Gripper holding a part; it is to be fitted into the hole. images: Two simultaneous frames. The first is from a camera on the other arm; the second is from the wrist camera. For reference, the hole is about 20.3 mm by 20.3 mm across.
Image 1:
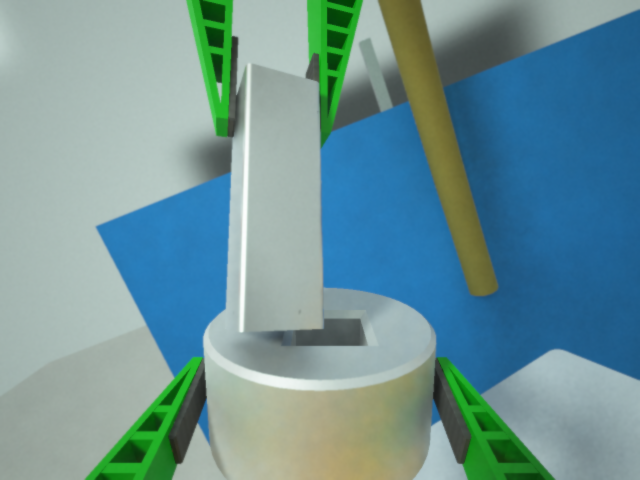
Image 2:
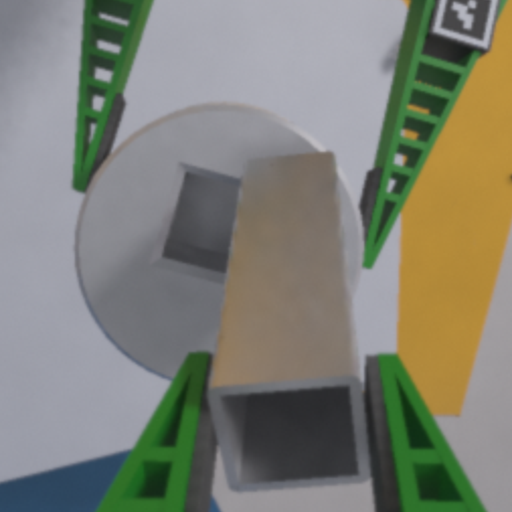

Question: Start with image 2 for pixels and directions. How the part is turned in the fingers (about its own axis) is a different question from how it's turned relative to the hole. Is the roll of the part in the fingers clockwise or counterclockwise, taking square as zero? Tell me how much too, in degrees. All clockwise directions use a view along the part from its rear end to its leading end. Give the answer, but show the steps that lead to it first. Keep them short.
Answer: Across its leading end, its midline runs from [248, 199] to [339, 191]
Square in the fingers, that would run from [248, 195] to [339, 195]
So it's rolled about 7° counterclockwise
=> counterclockwise, 7°

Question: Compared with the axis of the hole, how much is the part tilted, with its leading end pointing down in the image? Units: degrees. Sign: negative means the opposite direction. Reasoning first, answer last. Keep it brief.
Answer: Leading end at [293, 195]
50 mm back along its center line: [292, 359]
If it were straight, that would be at [323, 250]
The difference has a component of 116.2 px down in the image
At about 6.54 px/mm, that's 116.2 / 6.54 = 17.8 mm
Its rear end leans asin(17.8 / 50) = 21° that way, so its leading end points up in the image
=> -21

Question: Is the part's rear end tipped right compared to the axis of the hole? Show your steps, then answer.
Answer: Leading end at [293, 195]
50 mm back along its center line: [292, 359]
If it were straight, that would be at [323, 250]
The difference has a component of 28.4 px left
At about 6.64 px/mm, that's 28.4 / 6.64 = 4.3 mm
Its rear end leans asin(4.3 / 50) = 5° that way, so its leading end points right
=> no

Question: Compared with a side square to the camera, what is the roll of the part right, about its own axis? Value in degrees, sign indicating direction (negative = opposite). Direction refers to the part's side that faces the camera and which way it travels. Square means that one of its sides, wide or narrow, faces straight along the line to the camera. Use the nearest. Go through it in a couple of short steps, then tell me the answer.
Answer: Across its leading end, its midline runs from [248, 199] to [339, 191]
Square to the camera, that would run from [248, 195] to [339, 195]
So it's rolled about 7° left
=> -7

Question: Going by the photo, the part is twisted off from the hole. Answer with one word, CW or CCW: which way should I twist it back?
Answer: CW

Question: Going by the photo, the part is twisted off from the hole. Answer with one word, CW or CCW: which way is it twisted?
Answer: CCW

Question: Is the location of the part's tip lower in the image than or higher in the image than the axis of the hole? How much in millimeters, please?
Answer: higher, 7.9 mm
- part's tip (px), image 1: [272, 328]
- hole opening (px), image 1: [328, 325]
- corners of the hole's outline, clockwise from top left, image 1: [295, 312], [360, 312], [369, 342], [289, 342]
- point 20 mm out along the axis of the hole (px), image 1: [329, 257]
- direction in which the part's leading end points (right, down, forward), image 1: [0.02, 0.98, -0.21]
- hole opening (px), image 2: [216, 227]
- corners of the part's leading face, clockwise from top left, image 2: [242, 159], [335, 150], [343, 229], [255, 237]
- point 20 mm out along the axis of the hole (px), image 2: [213, 248]
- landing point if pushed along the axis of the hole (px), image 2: [292, 192]
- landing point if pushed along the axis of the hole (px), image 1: [272, 346]

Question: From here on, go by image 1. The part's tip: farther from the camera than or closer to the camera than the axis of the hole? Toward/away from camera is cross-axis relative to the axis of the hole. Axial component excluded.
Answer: closer

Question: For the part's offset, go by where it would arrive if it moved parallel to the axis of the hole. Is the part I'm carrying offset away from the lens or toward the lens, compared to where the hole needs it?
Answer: It's offset toward the lens.
